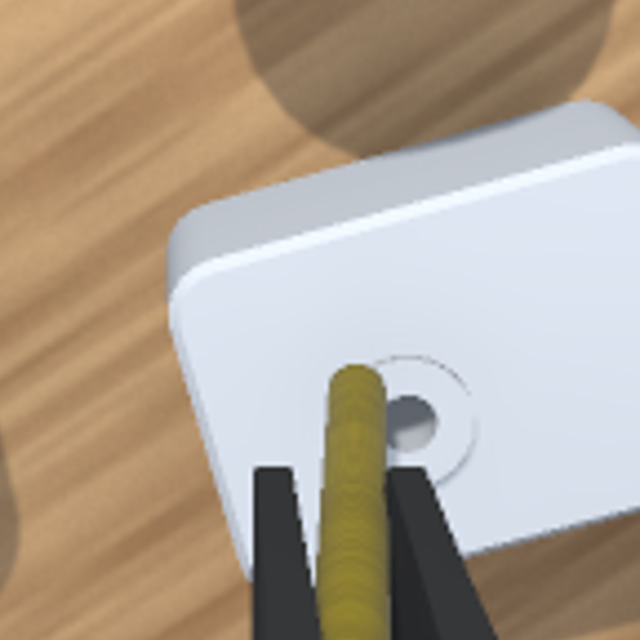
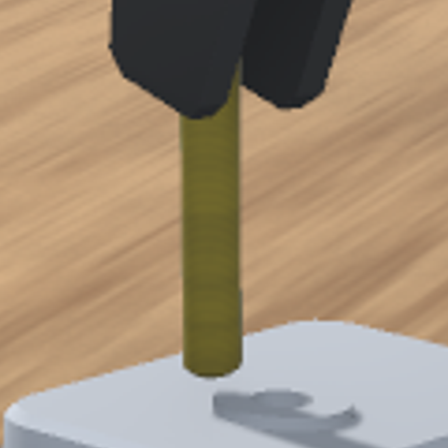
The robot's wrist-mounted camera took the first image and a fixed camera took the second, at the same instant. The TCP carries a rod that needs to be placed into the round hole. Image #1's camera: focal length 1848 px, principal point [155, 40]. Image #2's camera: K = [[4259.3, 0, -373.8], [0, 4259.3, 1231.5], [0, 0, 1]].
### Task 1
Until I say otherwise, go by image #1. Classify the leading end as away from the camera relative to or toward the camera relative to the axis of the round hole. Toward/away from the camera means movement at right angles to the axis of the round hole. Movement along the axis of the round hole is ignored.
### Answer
Toward

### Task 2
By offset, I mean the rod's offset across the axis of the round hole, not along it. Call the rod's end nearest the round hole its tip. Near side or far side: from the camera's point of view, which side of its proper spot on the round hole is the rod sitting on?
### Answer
Near side

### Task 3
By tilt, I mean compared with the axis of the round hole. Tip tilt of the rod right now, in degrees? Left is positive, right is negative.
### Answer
-6°

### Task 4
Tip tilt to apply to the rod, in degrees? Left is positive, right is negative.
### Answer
+6°

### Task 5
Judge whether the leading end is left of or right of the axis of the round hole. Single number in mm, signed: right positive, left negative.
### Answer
-3.2
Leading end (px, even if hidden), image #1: [356, 388]
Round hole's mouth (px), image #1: [407, 423]
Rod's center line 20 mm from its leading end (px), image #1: [354, 480]
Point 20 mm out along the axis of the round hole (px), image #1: [442, 517]
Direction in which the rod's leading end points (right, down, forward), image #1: [0.12, -0.16, 0.98]
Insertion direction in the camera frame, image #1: [0.00, -0.16, 0.99]
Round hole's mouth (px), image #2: [283, 398]
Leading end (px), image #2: [212, 370]
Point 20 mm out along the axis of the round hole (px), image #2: [304, 164]
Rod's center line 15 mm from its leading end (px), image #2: [210, 199]
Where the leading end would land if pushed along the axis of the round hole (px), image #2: [210, 393]
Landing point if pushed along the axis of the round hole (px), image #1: [354, 381]

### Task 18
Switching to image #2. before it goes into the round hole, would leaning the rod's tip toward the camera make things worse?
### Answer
no

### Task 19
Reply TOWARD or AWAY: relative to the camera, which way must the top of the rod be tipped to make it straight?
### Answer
AWAY
